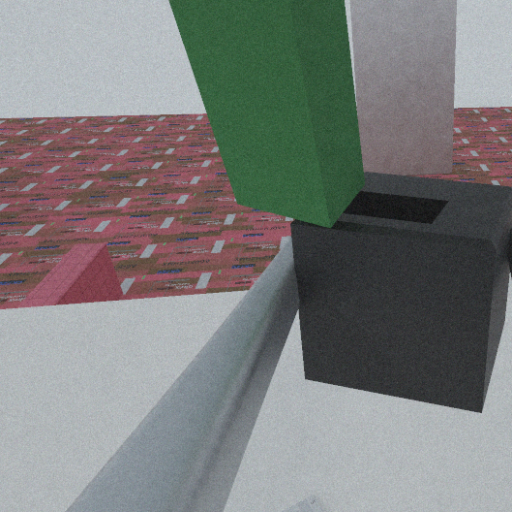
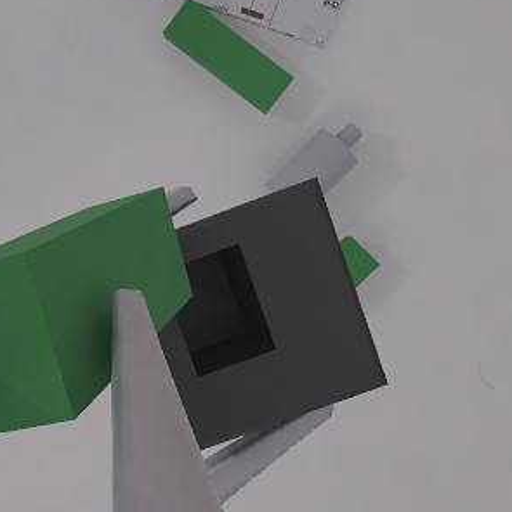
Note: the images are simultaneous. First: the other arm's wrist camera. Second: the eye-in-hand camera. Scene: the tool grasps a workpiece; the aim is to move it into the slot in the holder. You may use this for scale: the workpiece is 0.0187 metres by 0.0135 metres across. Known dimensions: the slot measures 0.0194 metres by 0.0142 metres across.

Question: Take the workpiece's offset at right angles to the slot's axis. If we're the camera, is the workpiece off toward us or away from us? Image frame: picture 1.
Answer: toward us
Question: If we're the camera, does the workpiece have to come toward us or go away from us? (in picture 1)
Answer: away from us
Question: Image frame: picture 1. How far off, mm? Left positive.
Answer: 16.8 mm
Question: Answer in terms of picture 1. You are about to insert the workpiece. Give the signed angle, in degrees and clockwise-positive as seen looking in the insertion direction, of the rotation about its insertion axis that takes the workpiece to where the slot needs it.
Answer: -5°
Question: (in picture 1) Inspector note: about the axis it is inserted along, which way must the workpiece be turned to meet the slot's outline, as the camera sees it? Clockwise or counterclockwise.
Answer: counterclockwise
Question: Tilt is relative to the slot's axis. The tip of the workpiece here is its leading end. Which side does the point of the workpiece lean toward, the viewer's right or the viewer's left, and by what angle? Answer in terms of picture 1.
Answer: The viewer's right, 4°
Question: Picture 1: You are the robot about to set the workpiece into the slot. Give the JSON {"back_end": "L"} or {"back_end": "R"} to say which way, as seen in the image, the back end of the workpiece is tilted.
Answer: {"back_end": "L"}
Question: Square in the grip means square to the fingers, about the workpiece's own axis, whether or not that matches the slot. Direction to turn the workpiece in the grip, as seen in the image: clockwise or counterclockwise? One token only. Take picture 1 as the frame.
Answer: clockwise
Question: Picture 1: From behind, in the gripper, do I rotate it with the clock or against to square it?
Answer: with
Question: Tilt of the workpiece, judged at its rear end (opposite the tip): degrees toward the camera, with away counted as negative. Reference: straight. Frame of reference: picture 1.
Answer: 19°
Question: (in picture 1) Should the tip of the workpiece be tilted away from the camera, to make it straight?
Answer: No
